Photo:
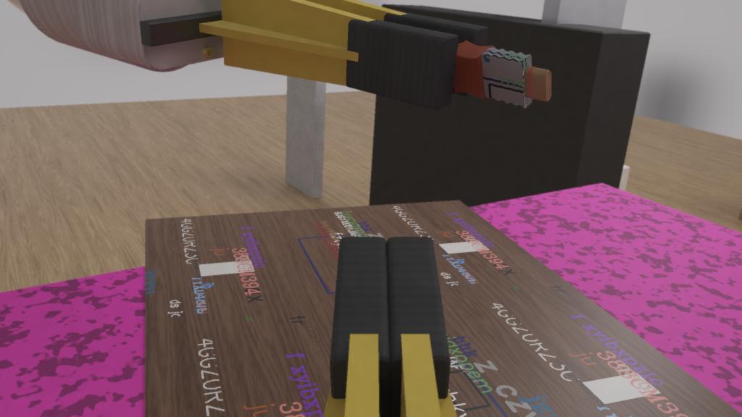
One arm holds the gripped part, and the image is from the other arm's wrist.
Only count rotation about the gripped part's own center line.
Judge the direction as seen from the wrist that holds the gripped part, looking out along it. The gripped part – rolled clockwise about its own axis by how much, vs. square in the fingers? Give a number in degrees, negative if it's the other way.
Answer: 19.7
